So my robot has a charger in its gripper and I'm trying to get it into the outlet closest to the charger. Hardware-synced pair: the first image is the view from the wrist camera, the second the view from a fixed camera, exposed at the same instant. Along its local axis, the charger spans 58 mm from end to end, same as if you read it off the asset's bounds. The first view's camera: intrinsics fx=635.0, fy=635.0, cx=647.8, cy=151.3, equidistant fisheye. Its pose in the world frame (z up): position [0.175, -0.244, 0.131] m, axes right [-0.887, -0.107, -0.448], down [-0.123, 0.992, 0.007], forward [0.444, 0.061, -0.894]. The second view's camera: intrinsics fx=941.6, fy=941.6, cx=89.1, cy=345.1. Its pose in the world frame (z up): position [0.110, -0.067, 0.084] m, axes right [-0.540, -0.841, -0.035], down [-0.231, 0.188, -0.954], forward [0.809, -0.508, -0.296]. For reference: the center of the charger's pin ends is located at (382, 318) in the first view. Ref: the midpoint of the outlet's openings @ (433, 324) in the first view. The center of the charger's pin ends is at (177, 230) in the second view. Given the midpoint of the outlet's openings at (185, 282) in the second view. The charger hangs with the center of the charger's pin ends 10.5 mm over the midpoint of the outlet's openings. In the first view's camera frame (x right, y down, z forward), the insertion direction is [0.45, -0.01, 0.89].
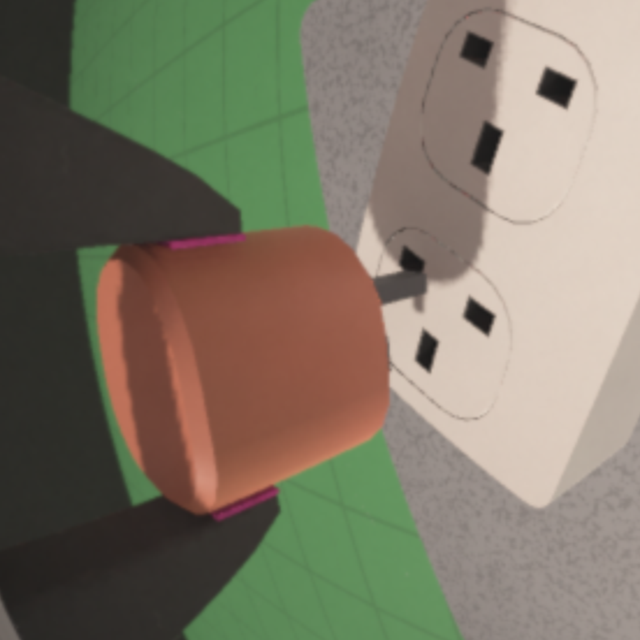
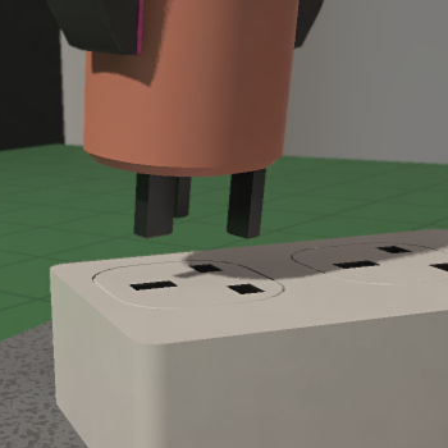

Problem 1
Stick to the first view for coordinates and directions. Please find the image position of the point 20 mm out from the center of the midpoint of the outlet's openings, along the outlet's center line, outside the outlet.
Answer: (364, 344)

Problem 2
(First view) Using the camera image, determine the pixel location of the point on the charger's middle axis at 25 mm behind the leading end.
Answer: (292, 344)

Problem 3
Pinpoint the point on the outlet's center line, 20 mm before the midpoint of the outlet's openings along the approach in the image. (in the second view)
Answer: (184, 191)

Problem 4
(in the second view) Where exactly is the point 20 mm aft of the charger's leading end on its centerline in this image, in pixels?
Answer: (183, 140)

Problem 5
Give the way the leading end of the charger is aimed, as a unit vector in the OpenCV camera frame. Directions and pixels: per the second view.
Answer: [-0.03, 0.93, 0.36]

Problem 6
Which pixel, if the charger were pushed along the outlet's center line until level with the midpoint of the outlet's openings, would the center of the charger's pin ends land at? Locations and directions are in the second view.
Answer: (177, 276)

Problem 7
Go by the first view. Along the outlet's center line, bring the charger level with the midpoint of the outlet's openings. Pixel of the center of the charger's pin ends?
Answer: (417, 309)

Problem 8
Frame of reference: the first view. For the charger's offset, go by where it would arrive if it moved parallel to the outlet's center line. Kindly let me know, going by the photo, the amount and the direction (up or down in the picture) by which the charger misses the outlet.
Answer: Up, 4.3 mm

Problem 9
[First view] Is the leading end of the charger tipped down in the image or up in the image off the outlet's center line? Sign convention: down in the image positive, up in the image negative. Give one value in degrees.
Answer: -2

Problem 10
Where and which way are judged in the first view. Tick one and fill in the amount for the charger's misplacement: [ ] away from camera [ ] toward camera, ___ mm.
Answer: Away from camera, 3.8 mm

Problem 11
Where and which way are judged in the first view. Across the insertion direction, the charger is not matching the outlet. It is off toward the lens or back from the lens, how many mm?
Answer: Back from the lens, 3.8 mm.

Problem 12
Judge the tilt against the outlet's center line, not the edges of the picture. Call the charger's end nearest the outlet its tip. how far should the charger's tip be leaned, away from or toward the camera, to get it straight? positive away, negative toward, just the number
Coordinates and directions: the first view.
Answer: -5°

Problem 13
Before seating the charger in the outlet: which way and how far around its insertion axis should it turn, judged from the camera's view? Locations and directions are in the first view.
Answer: clockwise 24°

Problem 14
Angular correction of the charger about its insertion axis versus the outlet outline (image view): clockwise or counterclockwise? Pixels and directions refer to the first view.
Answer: clockwise
